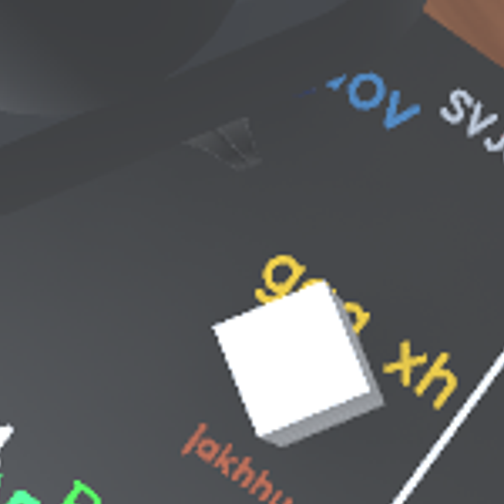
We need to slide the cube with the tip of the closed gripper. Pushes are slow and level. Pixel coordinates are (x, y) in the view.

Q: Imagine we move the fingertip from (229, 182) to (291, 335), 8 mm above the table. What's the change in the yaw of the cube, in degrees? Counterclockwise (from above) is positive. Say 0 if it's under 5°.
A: 0
